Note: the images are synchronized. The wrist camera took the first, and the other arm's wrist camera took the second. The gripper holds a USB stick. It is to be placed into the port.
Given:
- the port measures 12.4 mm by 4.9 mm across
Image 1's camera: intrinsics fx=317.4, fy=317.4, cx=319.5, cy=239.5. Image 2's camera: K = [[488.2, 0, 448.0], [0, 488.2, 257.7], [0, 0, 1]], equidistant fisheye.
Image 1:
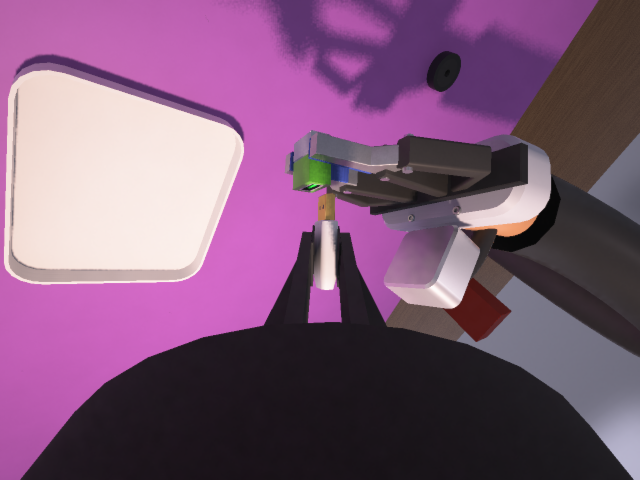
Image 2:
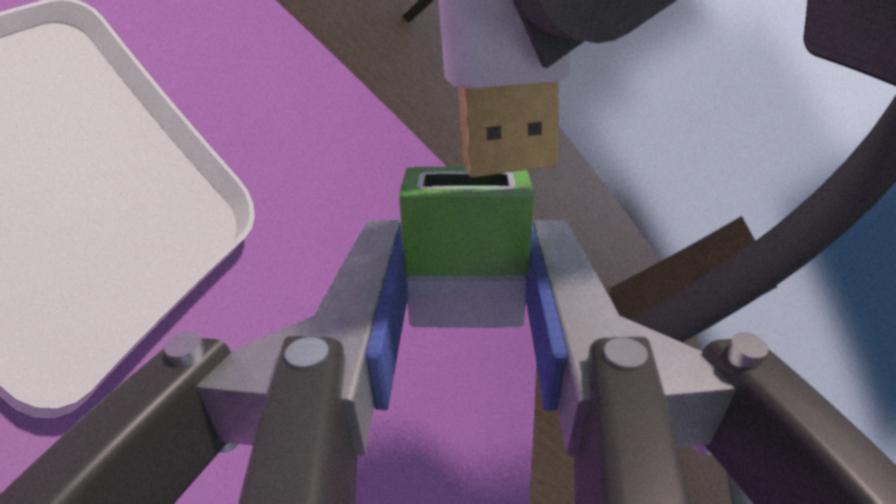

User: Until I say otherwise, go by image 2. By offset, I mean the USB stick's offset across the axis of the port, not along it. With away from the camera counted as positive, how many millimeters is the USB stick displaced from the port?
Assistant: -4.9 mm
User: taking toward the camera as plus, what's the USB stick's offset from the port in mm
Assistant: +4.9 mm
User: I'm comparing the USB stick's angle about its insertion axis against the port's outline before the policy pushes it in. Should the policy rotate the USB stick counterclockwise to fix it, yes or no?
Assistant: No.
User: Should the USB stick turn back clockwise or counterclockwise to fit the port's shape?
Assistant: clockwise
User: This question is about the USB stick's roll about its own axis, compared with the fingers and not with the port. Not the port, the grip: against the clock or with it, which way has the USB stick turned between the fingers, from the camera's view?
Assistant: with
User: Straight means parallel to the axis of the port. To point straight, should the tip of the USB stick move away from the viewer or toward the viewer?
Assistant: toward
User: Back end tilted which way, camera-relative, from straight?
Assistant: Toward the camera.
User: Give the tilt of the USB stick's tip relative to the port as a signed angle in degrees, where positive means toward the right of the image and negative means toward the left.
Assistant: +3°
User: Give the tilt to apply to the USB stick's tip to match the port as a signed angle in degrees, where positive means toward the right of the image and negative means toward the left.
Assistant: -3°
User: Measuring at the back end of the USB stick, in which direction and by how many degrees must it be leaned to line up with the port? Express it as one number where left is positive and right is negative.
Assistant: -3°
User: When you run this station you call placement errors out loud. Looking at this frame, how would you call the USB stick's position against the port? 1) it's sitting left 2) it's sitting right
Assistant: 2
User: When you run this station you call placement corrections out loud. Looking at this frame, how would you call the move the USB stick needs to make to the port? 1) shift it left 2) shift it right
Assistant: 1
